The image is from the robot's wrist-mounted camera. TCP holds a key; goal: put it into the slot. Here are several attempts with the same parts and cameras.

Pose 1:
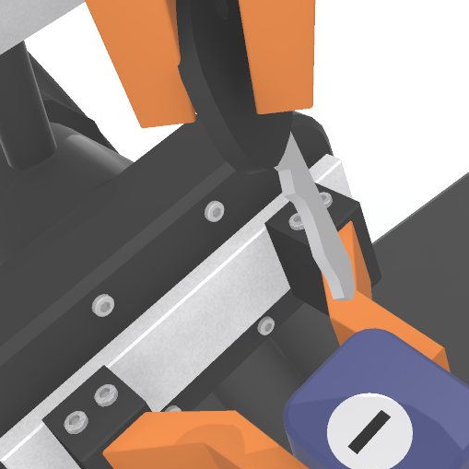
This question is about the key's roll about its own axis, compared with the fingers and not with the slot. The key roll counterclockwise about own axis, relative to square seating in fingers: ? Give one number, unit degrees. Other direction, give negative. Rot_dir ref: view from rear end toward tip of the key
-14
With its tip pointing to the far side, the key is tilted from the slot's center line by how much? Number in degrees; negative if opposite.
-14
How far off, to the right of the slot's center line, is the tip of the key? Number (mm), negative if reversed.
0.0
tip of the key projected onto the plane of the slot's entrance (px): (361, 381)

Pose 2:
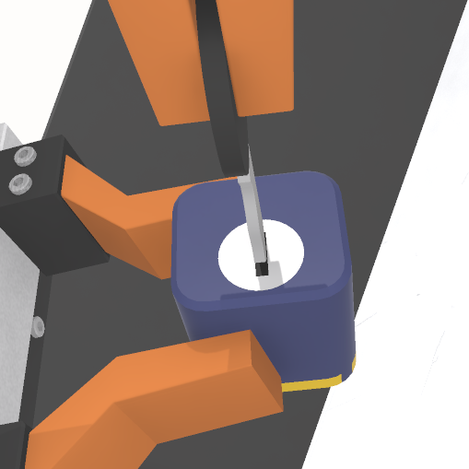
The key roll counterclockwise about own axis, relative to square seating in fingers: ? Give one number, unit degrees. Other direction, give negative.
0
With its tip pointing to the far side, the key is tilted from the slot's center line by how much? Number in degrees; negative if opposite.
0
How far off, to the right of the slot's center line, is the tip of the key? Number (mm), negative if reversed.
0.0
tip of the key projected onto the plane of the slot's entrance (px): (260, 254)

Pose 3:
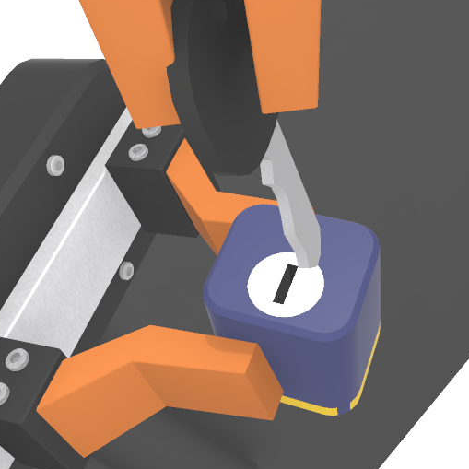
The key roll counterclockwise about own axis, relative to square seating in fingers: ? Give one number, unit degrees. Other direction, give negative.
-18
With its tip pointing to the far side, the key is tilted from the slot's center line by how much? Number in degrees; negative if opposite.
-5
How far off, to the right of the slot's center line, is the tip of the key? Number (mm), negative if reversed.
5.6
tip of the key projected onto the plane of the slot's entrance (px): (320, 319)

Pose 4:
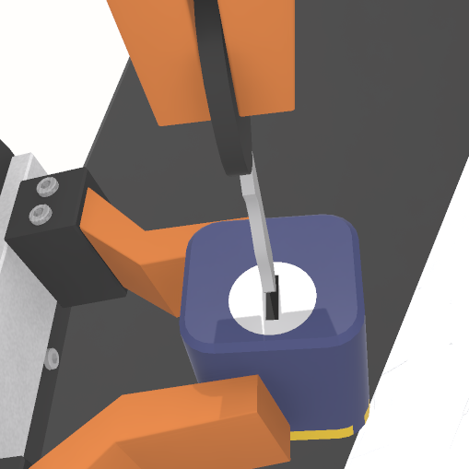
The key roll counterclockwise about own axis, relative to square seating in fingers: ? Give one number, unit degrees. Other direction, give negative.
0
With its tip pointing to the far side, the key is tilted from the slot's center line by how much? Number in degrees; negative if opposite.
-7
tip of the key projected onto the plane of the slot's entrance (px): (272, 296)

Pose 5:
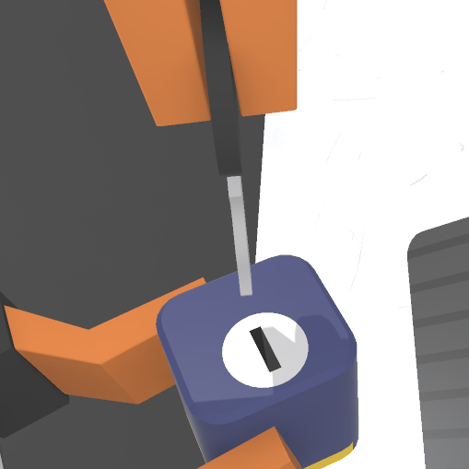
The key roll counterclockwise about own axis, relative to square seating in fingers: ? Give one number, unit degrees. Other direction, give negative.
2
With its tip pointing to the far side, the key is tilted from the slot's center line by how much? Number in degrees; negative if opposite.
-7
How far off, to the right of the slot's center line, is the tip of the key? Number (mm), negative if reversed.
-1.2
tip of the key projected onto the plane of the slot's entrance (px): (254, 327)

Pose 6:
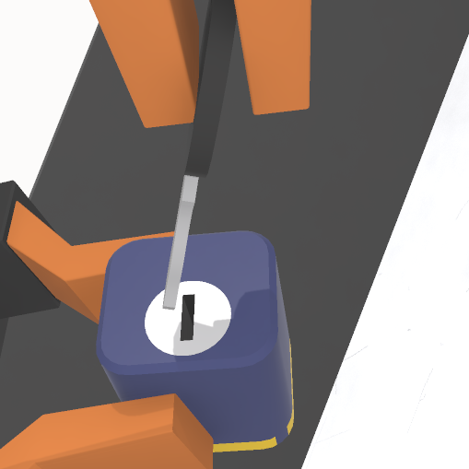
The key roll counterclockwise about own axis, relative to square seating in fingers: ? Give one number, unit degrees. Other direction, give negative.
0
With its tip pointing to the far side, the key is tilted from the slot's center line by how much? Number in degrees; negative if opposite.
-8
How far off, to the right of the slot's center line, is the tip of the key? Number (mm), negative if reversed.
-2.2
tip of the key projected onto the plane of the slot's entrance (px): (177, 328)
